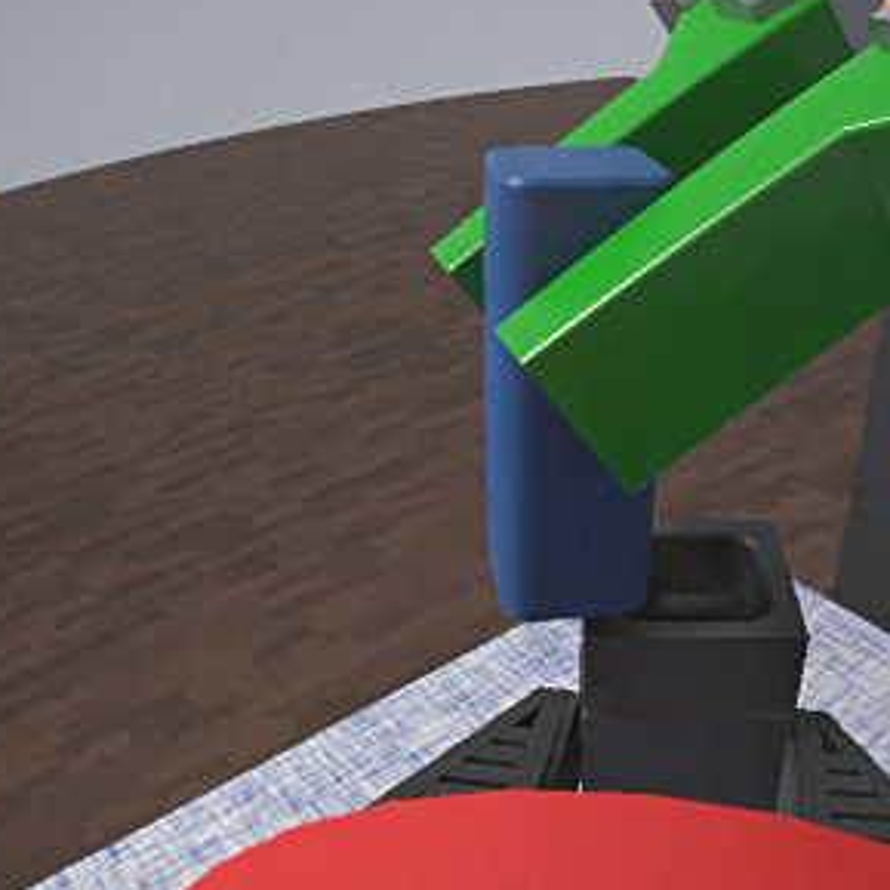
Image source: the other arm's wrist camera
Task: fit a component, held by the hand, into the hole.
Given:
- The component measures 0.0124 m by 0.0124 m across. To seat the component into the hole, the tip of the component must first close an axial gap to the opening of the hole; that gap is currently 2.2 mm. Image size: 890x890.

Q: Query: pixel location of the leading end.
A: [565, 579]
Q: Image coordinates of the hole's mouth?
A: [688, 573]
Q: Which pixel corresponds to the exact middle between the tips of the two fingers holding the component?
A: [520, 360]
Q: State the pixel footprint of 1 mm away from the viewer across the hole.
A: 6.1
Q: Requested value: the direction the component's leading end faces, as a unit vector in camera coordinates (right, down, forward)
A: [-0.06, 0.84, 0.53]
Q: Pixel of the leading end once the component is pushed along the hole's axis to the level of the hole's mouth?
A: [565, 599]
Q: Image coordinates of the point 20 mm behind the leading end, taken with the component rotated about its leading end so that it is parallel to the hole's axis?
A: [570, 365]
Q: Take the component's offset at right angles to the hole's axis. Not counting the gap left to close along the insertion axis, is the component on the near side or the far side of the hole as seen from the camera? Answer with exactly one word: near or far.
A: near
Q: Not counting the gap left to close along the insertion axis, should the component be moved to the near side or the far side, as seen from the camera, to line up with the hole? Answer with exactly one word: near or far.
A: far
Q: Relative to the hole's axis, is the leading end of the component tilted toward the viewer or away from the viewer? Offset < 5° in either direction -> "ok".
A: ok
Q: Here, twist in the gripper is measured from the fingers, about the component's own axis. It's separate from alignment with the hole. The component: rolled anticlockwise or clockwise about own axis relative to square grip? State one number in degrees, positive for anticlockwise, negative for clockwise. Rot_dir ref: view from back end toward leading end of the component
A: -8.5
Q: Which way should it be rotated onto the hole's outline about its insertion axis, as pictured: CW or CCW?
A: CW
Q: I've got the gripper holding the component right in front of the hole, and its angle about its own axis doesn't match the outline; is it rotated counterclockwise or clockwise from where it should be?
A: It's rotated 11.4° counterclockwise from where it should be.
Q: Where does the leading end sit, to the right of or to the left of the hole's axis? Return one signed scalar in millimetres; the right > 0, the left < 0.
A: -10.9
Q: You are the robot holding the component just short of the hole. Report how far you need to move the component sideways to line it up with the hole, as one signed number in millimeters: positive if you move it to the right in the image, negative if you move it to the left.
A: +10.9 mm
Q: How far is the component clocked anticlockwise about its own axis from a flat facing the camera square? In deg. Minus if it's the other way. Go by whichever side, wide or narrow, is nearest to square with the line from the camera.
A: 11.6
